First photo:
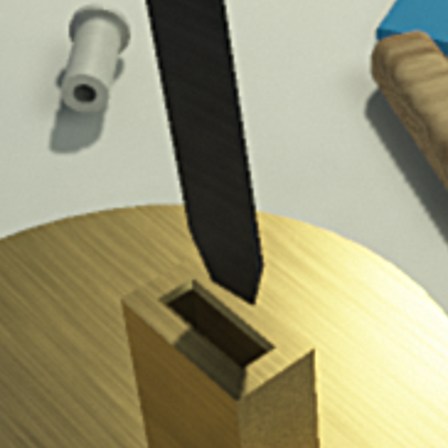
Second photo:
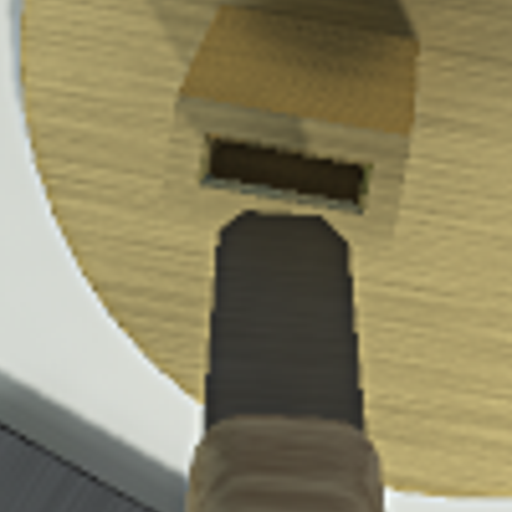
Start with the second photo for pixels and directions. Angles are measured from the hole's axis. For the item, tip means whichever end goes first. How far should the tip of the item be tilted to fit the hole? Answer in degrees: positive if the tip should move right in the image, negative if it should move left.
+5°

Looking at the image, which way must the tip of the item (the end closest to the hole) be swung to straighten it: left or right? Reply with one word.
right

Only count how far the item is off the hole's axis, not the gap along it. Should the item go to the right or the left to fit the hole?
It should go to the left.

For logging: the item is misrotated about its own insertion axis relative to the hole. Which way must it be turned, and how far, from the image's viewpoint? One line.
clockwise 4 degrees

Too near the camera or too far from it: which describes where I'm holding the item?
Too far from it.
